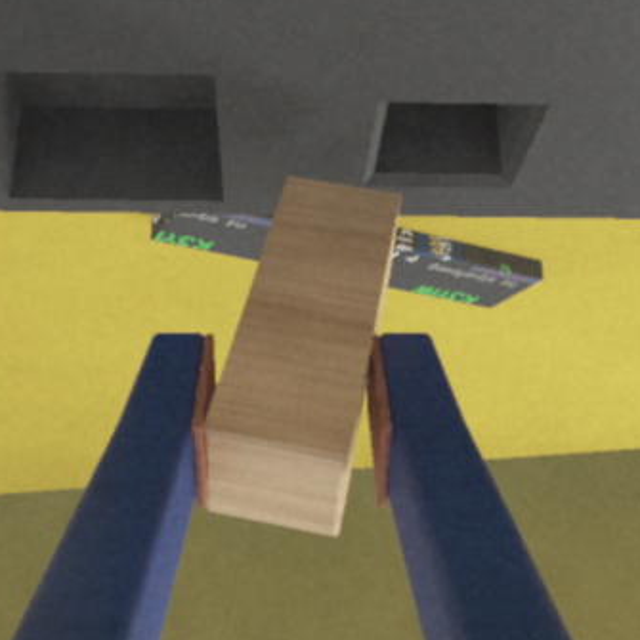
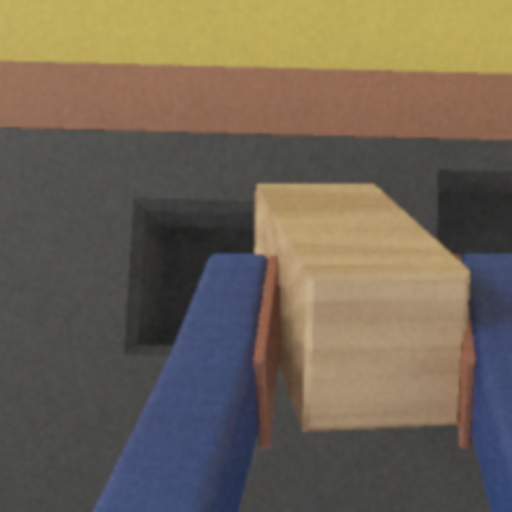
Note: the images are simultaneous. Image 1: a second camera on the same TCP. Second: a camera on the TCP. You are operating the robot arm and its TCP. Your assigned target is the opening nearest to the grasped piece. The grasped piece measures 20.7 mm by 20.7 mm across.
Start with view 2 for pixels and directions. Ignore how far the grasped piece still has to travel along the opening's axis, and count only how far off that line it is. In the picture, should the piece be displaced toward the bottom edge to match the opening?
Yes
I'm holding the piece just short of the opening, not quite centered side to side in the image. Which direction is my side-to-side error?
Rightward.
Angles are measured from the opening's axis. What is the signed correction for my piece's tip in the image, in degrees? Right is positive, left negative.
12°
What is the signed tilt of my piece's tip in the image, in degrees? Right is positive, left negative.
-12°
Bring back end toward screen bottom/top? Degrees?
Toward screen top, 22°
